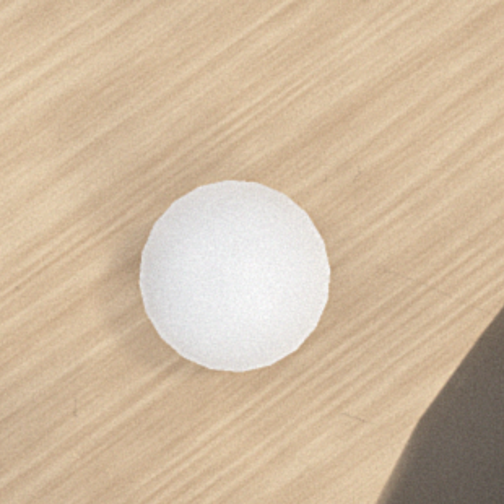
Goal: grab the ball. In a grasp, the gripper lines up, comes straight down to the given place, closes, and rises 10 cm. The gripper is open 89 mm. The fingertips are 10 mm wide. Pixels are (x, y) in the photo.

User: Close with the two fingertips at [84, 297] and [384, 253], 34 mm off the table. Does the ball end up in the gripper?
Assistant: Yes
